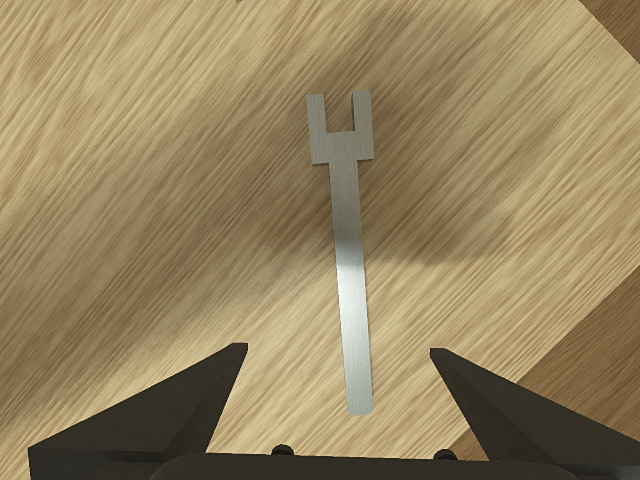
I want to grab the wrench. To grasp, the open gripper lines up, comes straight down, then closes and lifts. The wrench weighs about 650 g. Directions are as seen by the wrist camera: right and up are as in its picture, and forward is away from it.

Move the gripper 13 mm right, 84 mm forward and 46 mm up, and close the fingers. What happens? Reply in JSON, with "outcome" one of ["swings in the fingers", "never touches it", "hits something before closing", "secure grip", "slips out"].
{"outcome": "secure grip"}

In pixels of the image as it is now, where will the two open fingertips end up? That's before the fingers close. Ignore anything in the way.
[291, 248] and [403, 251]

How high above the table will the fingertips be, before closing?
7 mm
